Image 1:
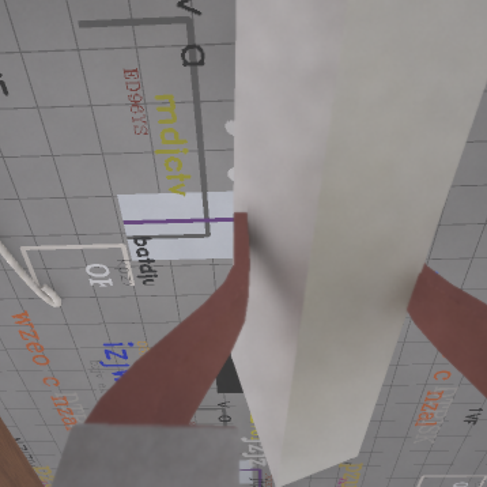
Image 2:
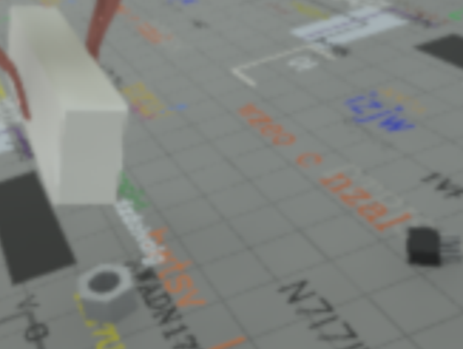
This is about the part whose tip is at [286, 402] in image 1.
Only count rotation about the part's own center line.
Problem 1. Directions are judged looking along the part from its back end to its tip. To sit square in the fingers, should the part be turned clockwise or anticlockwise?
Clockwise
